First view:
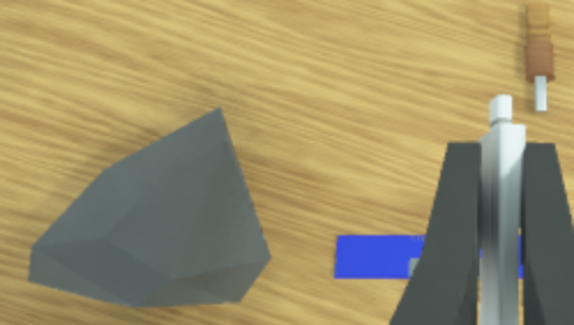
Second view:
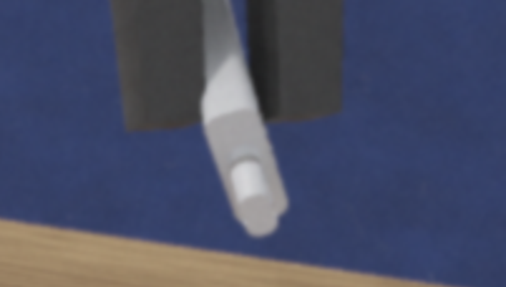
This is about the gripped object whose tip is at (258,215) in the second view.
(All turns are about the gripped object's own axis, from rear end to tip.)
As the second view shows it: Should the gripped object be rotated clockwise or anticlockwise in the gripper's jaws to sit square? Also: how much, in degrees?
19° clockwise
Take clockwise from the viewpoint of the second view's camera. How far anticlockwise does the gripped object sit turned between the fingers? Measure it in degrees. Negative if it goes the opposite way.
19
